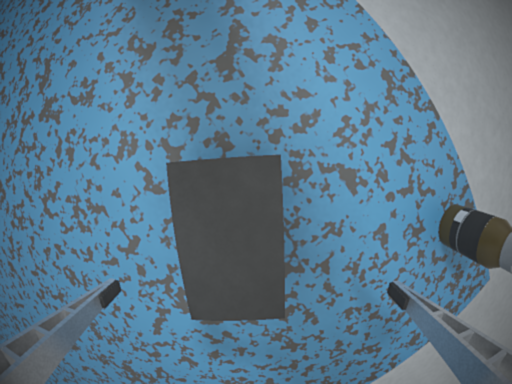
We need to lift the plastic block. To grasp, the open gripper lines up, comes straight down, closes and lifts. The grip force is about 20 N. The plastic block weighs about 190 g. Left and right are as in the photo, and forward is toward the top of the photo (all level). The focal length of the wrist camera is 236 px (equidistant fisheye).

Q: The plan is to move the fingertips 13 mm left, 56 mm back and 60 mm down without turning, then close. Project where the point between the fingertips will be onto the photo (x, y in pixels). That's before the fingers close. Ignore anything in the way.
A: [236, 313]

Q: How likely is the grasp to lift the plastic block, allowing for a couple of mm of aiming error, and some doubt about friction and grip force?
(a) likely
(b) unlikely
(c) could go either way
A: b

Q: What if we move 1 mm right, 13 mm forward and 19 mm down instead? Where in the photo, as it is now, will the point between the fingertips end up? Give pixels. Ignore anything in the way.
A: [256, 248]

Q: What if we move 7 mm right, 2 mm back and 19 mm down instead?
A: [269, 277]

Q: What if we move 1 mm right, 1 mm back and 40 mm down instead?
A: [256, 255]

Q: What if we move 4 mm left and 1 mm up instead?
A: [242, 298]

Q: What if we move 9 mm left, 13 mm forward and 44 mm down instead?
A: [238, 228]

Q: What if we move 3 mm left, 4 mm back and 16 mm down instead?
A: [247, 283]

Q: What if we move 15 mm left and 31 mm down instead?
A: [224, 261]
